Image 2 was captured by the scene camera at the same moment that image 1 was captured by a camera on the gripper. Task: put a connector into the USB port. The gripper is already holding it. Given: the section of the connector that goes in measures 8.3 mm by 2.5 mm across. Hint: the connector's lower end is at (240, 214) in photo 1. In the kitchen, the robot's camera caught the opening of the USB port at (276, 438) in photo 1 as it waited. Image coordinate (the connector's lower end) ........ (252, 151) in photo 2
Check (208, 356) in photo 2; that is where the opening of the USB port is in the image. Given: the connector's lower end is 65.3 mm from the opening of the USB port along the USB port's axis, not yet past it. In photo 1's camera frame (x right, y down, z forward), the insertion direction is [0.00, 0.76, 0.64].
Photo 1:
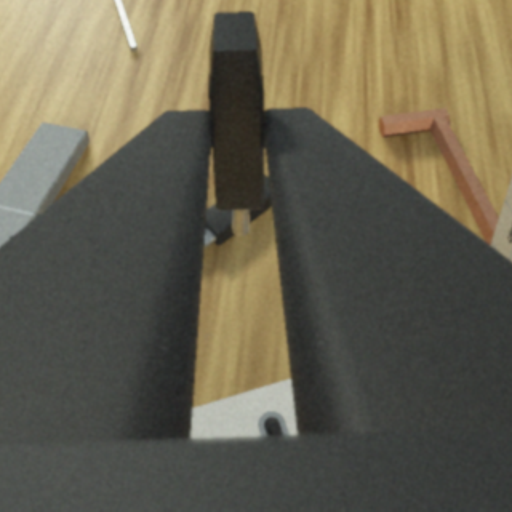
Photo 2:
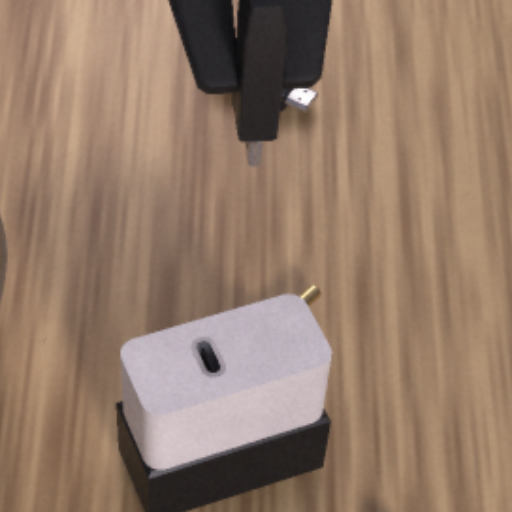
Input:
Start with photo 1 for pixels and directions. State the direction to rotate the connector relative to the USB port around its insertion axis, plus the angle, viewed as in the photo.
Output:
counterclockwise, 15°

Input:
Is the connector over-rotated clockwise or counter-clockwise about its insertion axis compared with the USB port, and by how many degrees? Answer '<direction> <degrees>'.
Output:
clockwise 15

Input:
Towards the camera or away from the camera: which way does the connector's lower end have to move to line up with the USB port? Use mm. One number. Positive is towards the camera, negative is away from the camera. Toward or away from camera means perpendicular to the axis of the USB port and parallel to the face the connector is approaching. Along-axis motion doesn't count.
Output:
3.5

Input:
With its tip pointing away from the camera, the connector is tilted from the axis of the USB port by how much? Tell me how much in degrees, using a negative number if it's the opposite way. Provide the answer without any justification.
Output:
0

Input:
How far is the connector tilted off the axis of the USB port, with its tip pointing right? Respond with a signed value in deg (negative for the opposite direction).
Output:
0
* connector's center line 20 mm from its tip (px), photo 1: (237, 118)
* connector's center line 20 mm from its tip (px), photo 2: (259, 63)
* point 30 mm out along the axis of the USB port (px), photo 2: (211, 267)
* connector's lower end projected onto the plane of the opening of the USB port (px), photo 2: (237, 368)
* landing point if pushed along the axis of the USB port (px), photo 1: (245, 421)
